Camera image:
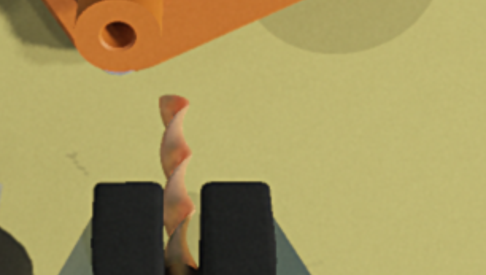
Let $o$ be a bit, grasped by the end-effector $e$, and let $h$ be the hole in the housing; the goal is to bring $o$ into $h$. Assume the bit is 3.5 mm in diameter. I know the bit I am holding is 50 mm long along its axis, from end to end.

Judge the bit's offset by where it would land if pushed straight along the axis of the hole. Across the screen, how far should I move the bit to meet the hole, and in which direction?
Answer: 7 mm to the left
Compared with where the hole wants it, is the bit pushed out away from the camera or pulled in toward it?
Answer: Pushed out
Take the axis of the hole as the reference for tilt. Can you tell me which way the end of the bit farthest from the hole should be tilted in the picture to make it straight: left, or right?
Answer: Left
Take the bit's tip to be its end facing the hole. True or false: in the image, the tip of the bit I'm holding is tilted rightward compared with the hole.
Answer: False
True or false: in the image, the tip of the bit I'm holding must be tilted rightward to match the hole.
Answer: True
